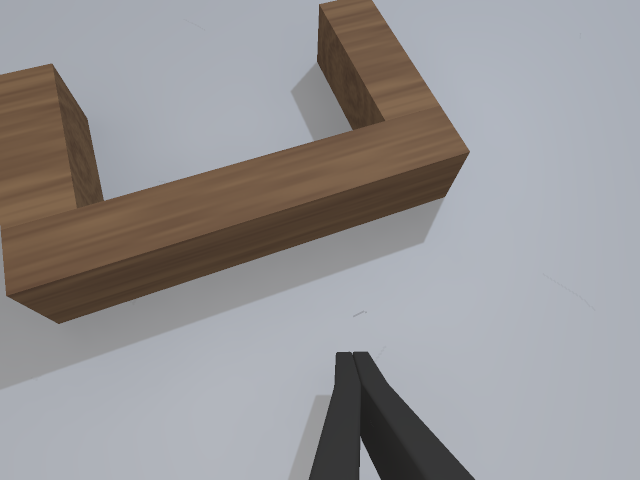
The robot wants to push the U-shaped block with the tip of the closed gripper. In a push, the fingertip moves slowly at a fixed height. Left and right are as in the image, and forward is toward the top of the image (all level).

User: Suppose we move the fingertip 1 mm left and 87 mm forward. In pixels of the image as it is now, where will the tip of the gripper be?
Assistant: (340, 138)

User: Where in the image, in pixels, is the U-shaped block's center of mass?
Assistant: (239, 165)

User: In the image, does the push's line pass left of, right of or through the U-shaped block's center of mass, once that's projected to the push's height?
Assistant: Right of it

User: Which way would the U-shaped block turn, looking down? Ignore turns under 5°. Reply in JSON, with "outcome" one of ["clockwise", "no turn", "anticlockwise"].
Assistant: {"outcome": "anticlockwise"}

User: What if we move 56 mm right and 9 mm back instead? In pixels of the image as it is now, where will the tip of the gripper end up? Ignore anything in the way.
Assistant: (548, 410)

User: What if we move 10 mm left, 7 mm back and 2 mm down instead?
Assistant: (317, 402)
